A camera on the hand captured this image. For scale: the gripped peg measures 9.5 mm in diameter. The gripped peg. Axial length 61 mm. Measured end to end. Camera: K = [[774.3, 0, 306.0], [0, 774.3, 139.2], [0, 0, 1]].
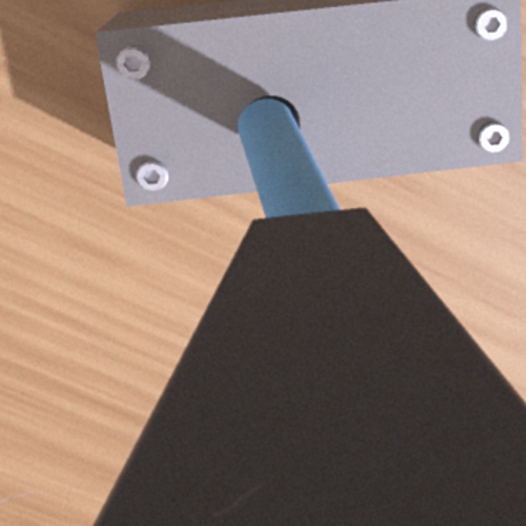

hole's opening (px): (271, 123)
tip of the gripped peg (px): (265, 125)
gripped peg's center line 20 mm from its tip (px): (286, 176)
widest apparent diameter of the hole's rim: 59 px
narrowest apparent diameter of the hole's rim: 56 px
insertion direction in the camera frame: [-0.06, -0.30, 0.95]
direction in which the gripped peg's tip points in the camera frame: [-0.20, -0.39, 0.90]
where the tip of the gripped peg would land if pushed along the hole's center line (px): (265, 119)
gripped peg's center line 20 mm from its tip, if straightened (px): (267, 164)
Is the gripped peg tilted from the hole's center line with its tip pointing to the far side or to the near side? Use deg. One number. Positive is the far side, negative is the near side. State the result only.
-6
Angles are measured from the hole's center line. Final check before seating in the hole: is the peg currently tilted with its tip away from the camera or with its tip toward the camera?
It is tilted with its tip 6° toward the camera.
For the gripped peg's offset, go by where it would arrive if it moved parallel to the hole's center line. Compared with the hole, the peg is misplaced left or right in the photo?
Left
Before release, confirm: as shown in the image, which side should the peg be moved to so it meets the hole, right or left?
Right
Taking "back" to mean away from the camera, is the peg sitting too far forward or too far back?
too far forward
